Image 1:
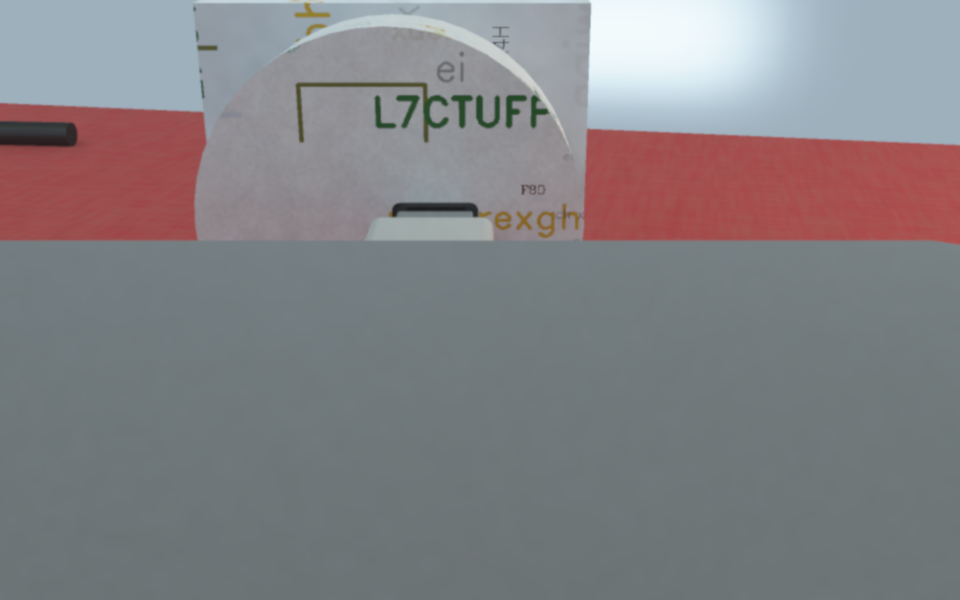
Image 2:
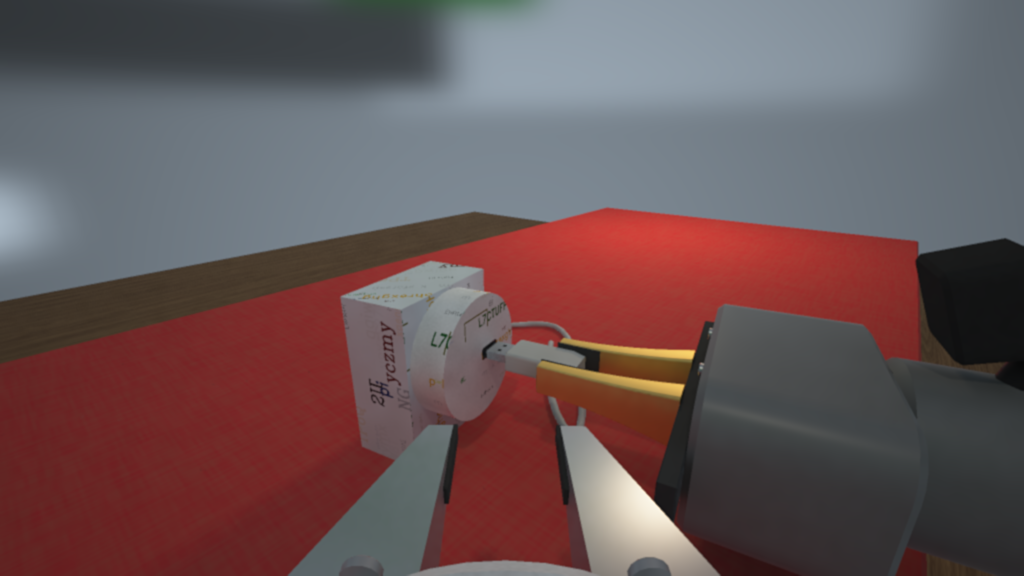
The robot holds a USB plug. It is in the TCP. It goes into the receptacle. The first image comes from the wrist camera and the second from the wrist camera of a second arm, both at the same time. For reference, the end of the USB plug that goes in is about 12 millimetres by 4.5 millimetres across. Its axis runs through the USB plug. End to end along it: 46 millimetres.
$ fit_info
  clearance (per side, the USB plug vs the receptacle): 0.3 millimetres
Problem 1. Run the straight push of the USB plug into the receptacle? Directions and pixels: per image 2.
Yes. It's lined up and straight, so push it straight in.
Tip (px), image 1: [435, 224]
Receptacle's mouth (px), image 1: [435, 222]
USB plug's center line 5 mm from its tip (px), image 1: [434, 233]
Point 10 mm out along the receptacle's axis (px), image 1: [432, 240]
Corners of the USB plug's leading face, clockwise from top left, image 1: [397, 211], [472, 211], [472, 237], [398, 237]
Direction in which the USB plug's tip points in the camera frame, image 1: [0.00, -0.36, 0.93]
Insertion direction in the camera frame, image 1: [0.00, -0.36, 0.93]
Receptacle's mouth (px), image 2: [489, 349]
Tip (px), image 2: [492, 349]
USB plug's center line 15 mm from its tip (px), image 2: [519, 356]
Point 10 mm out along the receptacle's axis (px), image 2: [506, 353]
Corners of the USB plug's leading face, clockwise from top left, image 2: [486, 350], [498, 340], [498, 348], [486, 358]
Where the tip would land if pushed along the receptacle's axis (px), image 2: [489, 348]
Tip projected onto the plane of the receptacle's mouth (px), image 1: [435, 221]

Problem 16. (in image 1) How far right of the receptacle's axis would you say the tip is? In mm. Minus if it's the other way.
0
